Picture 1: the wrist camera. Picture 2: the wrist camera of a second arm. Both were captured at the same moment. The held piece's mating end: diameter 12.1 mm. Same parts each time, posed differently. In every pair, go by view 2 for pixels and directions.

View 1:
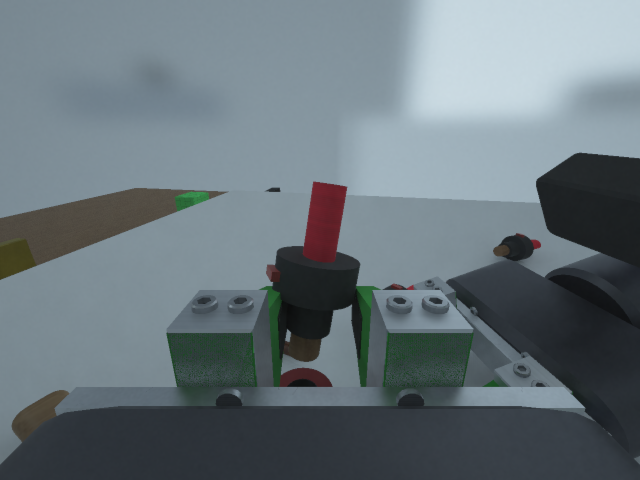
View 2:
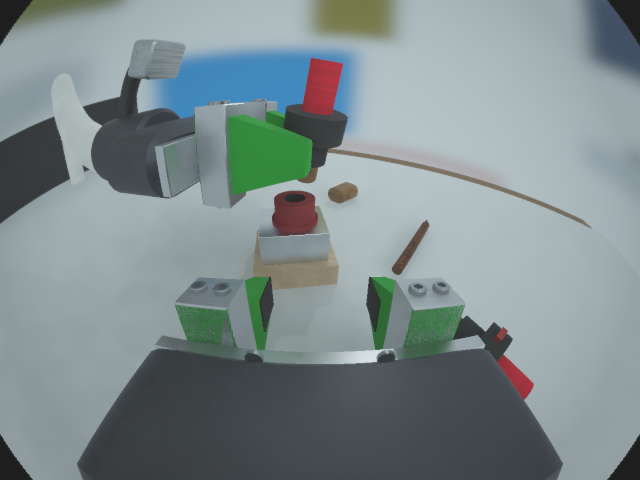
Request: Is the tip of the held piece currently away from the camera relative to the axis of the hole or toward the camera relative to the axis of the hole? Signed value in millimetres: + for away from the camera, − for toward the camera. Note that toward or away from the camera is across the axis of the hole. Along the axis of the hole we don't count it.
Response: -2
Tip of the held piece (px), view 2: [305, 178]

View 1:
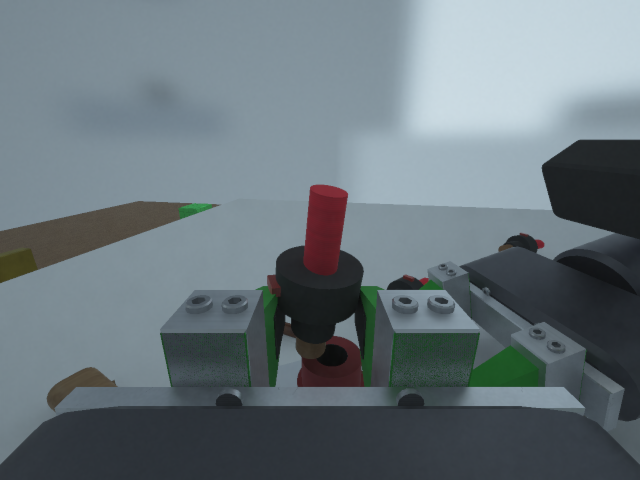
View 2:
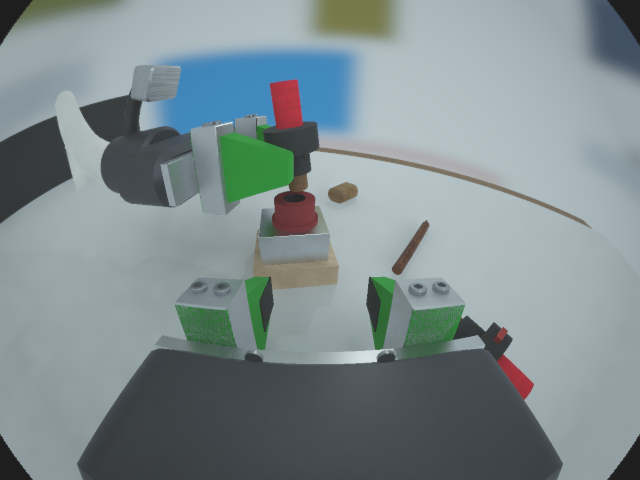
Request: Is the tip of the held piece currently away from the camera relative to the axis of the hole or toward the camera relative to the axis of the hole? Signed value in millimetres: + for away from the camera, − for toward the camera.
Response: 8
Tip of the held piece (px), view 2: [298, 187]

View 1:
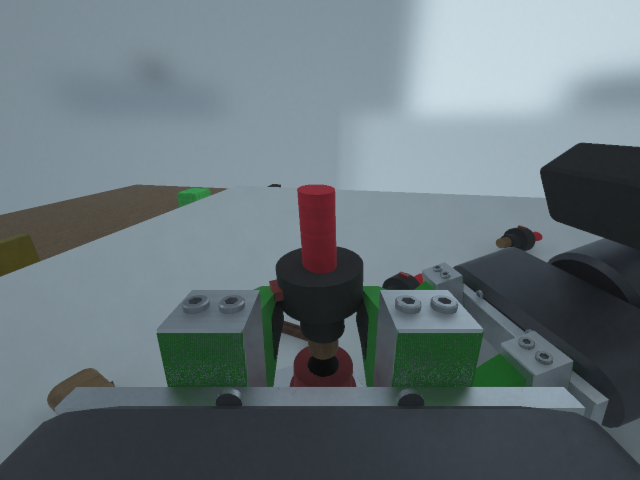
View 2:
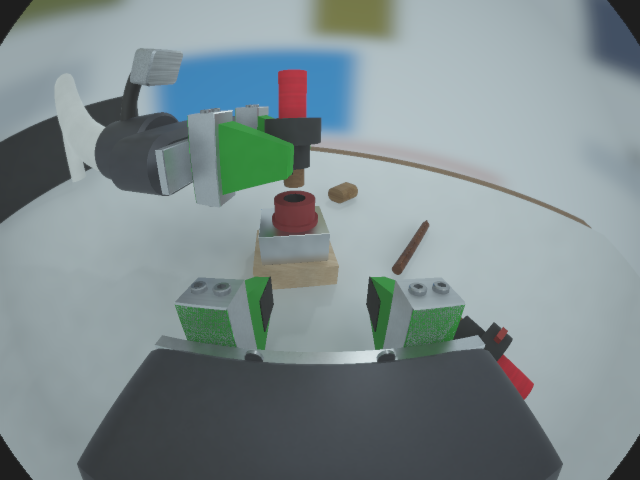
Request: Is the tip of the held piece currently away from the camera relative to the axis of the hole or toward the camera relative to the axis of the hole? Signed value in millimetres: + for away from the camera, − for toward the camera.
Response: 0
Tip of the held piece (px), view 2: [294, 185]
